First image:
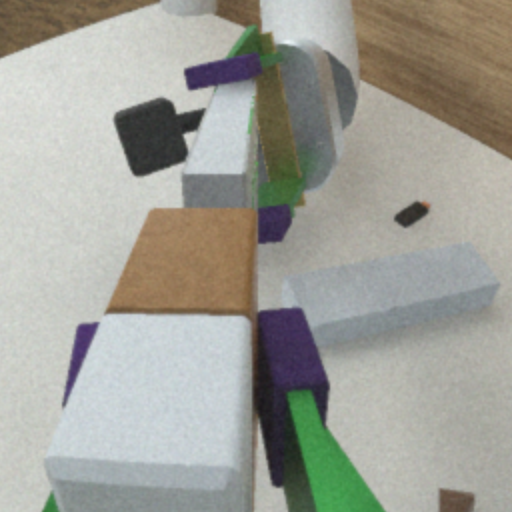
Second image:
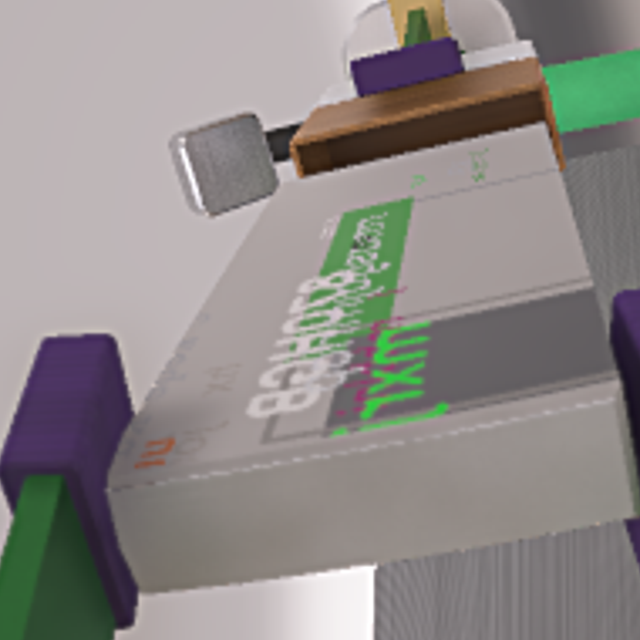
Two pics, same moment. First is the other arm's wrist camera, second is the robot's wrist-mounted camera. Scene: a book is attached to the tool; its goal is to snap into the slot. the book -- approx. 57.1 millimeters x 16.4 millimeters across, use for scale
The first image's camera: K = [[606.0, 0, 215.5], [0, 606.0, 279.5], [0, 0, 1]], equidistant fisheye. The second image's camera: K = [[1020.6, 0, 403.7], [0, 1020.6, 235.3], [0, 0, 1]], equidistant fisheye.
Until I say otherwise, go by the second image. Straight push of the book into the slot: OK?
Yes. It's lined up and straight, so guide it straight in.

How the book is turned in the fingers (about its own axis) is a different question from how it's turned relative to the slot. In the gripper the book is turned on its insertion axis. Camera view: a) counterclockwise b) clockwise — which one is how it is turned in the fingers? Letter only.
a

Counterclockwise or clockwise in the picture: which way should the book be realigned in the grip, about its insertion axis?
clockwise
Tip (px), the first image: [217, 274]
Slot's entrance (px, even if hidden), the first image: [209, 334]
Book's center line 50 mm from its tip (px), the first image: [229, 201]
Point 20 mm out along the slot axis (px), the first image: [216, 289]
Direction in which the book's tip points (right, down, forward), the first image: [-0.08, 0.51, -0.86]
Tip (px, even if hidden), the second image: [420, 187]
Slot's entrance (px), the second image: [426, 155]
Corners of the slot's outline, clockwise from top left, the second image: [295, 146], [541, 88], [559, 166], [316, 221]
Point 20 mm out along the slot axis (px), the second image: [422, 179]
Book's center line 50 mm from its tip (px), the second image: [405, 273]
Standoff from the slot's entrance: 28.0 mm
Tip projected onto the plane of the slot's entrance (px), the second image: [426, 154]
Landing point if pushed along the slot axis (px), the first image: [207, 334]
